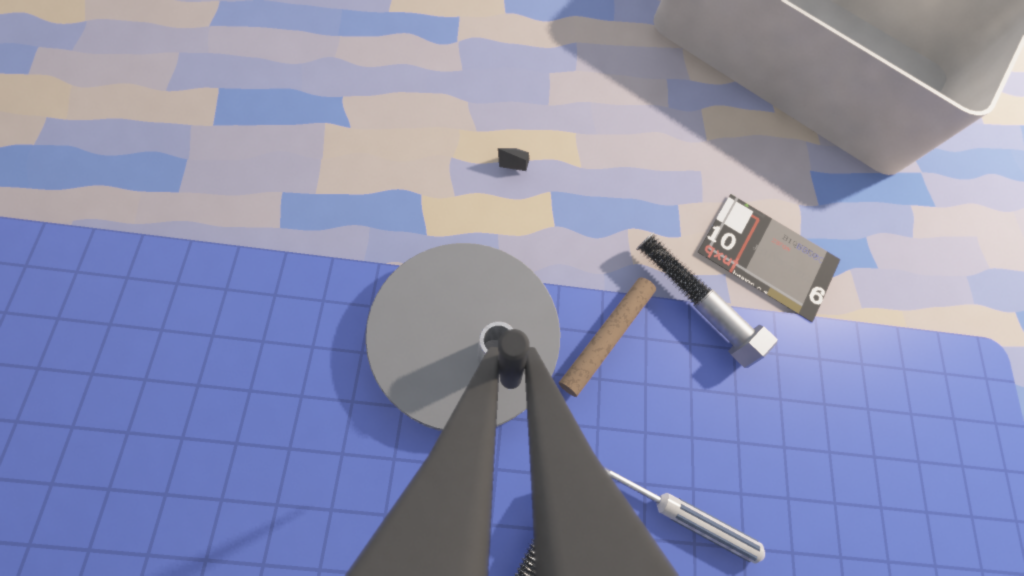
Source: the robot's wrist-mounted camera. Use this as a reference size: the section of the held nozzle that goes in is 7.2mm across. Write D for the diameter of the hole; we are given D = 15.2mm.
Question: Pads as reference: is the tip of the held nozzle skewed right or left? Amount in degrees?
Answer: 1° left

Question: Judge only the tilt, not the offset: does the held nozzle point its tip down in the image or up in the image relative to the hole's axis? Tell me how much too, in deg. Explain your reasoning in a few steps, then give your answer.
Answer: Tip at (509, 388)
50 mm back along its center line: (511, 371)
If it were straight, that would be at (522, 369)
The difference has a component of 1.9 px down in the image
At about 2.81 px/mm, that's 1.9 / 2.81 = 0.7 mm
Its rear end leans asin(0.7 / 50) = 1° that way, so its tip points up in the image
Answer: 1° up

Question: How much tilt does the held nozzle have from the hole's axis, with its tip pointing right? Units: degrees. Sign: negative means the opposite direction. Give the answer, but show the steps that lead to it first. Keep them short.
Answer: Tip at (509, 388)
50 mm back along its center line: (511, 371)
If it were straight, that would be at (522, 369)
The difference has a component of 11.5 px left
At about 2.8 px/mm, that's 11.5 / 2.8 = 4.1 mm
Its rear end leans asin(4.1 / 50) = 5° that way, so its tip points right
Answer: 5

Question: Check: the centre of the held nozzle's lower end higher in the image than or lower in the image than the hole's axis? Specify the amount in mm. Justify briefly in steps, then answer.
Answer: Tip at (509, 388), hole at (498, 339)
Gap along the axis ≈ 21.4 mm
Pushed straight in, it lands at (505, 394)
Its miss has a component of 54.5 px down in the image
Scale that way ≈ 2.01 px/mm
Offset = 54.5 / 2.01 = 27.1 mm
Answer: 27.1 mm lower
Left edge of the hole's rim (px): (483, 339)
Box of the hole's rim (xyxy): [483, 325, 513, 354]
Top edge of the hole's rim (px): (498, 325)
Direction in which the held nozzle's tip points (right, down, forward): [-0.01, 0.31, 0.95]
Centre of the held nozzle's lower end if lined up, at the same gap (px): (501, 329)
